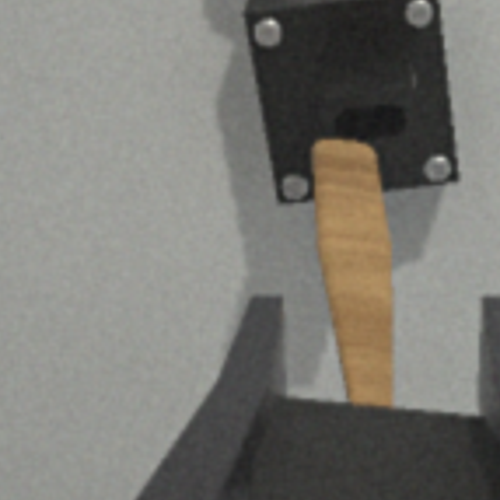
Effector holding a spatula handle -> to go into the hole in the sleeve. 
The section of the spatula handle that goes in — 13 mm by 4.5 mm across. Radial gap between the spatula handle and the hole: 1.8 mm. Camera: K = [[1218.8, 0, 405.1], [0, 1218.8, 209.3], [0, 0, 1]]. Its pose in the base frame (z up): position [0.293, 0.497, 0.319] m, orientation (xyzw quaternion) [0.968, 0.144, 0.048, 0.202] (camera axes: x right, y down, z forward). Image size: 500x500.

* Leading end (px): [343, 146]
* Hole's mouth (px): [370, 123]
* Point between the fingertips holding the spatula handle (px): [382, 349]
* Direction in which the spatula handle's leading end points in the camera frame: [-0.08, -0.37, 0.93]
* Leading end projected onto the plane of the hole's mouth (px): [344, 115]
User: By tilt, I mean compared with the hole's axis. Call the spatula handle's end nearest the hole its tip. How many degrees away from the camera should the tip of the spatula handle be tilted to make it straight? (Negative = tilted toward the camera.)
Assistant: -2°
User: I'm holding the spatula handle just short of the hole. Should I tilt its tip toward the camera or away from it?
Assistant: Toward the camera.
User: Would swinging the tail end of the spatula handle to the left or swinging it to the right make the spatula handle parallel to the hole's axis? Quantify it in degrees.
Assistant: 3° left
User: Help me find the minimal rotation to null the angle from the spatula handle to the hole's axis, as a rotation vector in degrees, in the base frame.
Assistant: [3, -2, 0]
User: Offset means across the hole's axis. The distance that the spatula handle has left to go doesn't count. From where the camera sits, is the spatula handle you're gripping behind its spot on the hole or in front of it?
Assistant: In front
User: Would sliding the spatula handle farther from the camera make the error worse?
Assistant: No
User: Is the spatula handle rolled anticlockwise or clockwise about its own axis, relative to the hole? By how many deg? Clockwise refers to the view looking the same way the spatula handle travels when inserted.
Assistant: 16° clockwise
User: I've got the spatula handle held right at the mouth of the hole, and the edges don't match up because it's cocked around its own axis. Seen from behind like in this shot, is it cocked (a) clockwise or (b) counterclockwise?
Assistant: a
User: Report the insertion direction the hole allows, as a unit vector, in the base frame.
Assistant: [0.00, 0.00, -1.00]
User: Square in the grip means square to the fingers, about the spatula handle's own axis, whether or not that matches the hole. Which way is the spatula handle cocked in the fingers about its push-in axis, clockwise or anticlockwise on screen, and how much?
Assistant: clockwise, 8°
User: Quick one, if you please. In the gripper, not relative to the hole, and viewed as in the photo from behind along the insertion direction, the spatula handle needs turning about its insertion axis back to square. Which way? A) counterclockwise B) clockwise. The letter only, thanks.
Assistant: A
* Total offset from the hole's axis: 6.2 mm
